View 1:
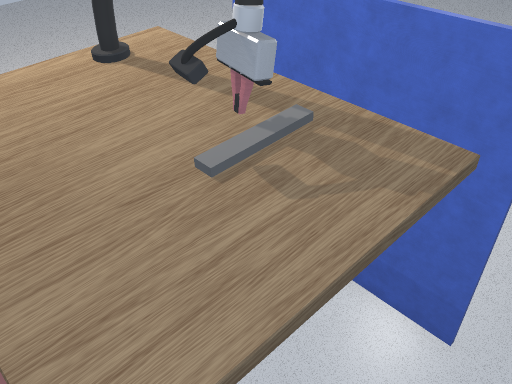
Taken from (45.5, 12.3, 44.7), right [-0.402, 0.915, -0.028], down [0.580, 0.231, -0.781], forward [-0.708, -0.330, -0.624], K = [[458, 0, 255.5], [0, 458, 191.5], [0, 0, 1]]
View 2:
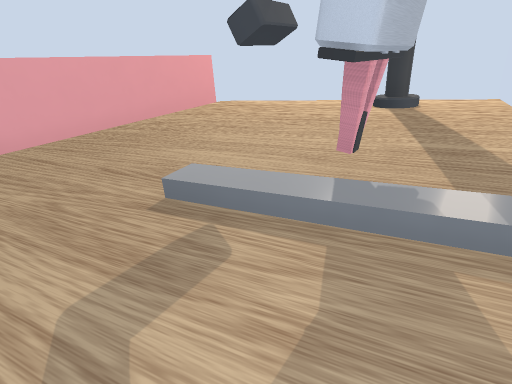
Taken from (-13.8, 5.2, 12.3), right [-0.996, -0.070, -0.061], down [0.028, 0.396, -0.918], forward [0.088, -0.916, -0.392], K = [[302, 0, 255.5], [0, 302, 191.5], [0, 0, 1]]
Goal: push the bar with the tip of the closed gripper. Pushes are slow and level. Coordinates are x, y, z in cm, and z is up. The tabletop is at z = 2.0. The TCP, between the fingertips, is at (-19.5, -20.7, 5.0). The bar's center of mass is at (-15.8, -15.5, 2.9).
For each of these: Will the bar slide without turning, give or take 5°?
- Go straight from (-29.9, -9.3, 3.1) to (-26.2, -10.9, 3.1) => Yes.
